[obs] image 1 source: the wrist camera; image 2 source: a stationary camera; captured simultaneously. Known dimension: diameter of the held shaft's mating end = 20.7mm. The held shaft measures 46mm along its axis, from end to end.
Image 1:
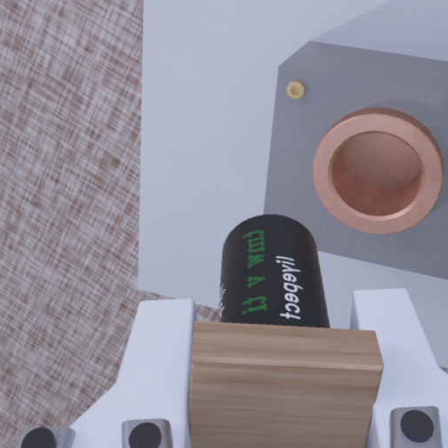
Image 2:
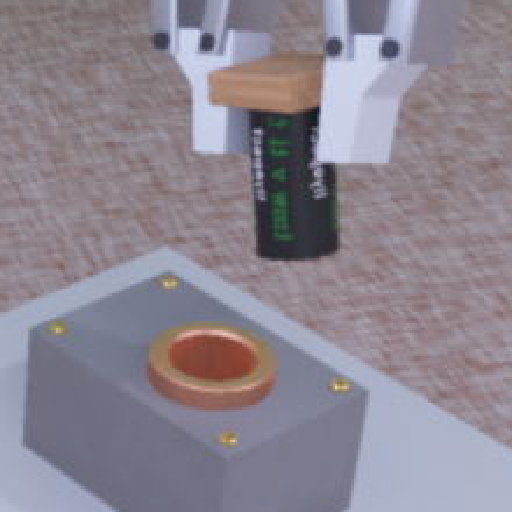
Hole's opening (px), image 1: x=375, y=176
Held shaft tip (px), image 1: x=269, y=254
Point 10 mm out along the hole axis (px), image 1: x=370, y=191
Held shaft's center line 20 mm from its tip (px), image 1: x=273, y=316
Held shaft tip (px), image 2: x=298, y=250
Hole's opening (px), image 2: x=212, y=355
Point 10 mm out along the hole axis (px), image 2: x=216, y=322
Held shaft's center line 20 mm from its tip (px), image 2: x=294, y=171
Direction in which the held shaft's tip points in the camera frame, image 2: [0.11, 0.92, 0.37]
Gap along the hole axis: 37.1 mm
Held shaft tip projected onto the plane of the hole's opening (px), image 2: x=280, y=375
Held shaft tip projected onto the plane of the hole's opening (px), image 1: x=306, y=189
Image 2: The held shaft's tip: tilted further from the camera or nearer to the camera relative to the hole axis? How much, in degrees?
15° nearer
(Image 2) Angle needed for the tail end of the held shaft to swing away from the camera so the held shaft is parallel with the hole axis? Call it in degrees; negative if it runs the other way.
-15
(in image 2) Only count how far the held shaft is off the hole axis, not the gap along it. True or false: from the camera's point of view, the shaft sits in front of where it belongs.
True
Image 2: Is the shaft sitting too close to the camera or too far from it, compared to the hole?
Too close
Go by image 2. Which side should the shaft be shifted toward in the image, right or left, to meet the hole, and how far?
Left, 18.1 mm
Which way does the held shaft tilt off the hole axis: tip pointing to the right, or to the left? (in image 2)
Right
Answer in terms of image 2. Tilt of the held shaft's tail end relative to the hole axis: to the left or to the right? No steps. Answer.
Left
